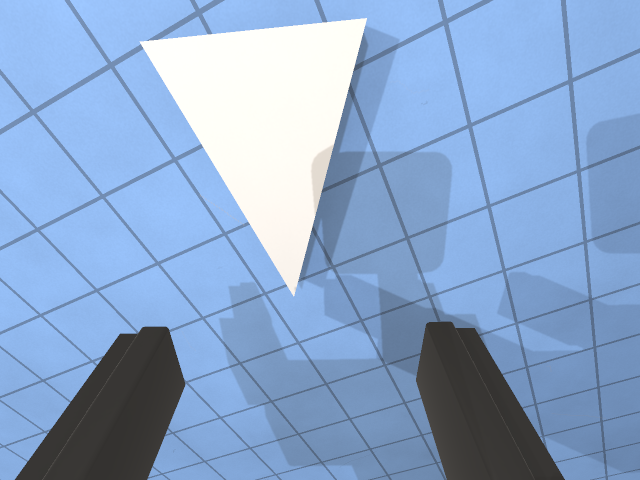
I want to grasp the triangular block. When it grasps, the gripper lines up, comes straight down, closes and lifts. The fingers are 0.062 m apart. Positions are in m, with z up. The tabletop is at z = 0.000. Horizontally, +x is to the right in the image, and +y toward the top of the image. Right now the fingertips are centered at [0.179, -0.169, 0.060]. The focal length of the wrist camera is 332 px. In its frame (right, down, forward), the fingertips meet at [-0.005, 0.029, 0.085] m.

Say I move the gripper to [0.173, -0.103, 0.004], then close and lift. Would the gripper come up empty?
Yes.

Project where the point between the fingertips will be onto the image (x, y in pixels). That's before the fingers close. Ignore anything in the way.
[282, 61]
